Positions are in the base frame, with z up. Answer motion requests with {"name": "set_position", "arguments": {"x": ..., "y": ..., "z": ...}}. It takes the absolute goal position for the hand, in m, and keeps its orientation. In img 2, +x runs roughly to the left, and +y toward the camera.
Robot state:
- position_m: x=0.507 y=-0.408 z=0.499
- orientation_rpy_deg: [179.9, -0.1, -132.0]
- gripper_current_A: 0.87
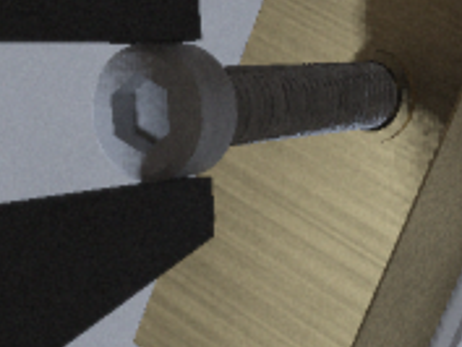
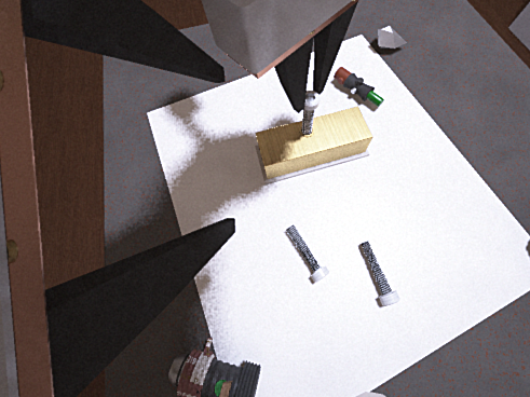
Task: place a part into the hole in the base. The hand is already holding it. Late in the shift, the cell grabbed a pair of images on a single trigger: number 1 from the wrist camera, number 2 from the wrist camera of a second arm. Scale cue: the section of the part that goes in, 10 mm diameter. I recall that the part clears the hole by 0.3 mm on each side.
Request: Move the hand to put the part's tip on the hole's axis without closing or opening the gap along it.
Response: {"name": "set_position", "arguments": {"x": 0.507, "y": -0.408, "z": 0.499}}
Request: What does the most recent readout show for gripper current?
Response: 0.87 A
